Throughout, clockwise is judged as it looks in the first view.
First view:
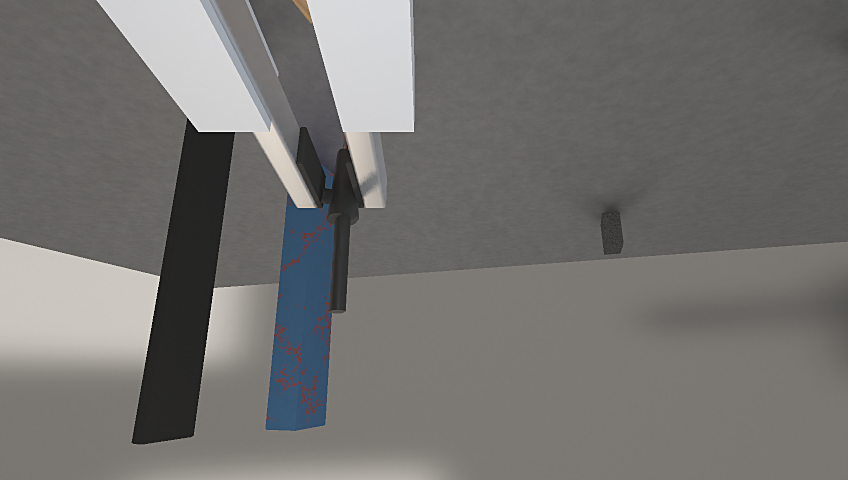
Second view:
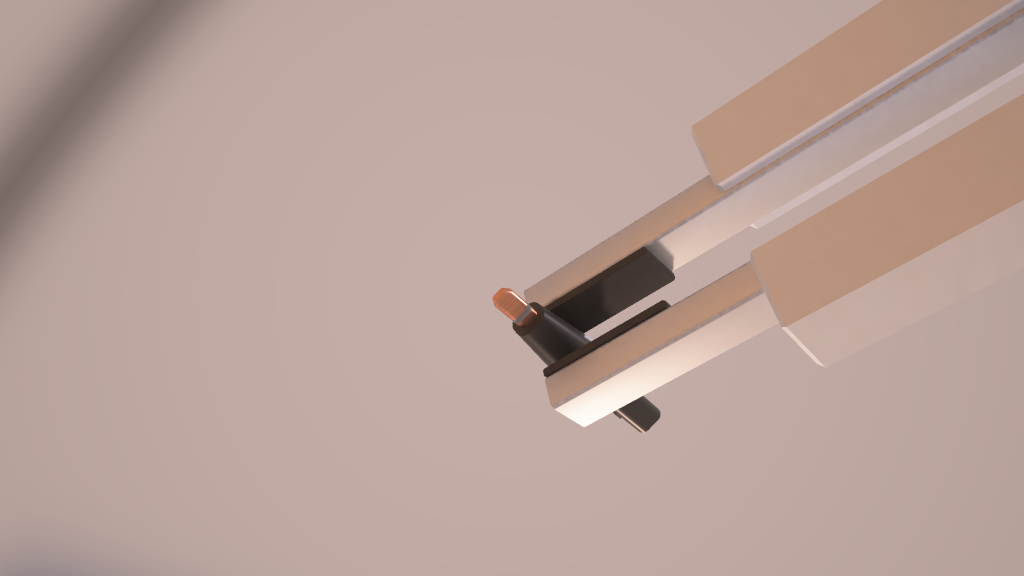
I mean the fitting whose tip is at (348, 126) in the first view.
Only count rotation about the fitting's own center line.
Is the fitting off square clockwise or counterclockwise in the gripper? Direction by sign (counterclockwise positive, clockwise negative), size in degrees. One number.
-23
